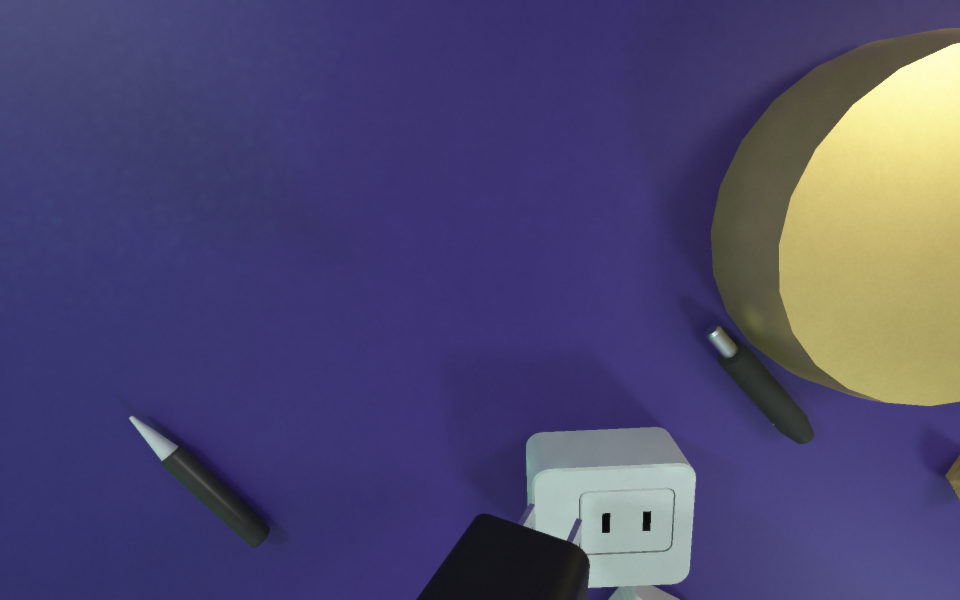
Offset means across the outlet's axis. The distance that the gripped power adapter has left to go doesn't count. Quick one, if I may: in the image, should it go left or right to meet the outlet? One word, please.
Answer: right
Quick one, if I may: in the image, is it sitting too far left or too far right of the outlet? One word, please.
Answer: left
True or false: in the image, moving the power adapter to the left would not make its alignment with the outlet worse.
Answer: False
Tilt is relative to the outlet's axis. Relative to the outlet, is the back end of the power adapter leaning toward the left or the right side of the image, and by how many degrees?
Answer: Toward the left side, 25.2 degrees
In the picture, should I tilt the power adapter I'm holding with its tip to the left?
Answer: Yes
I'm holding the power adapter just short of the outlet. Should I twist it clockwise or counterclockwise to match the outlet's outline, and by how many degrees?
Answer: Counterclockwise, 3.9 degrees.
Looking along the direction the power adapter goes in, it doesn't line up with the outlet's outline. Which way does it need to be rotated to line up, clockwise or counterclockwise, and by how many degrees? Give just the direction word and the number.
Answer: counterclockwise 3.9
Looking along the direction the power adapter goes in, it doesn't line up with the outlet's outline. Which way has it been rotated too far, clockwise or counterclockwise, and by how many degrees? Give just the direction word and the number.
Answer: clockwise 3.9
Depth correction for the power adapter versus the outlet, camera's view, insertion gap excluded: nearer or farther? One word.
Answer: farther
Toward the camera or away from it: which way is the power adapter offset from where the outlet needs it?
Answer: Toward
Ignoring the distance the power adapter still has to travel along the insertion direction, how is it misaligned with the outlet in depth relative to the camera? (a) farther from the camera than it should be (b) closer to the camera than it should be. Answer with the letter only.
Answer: b
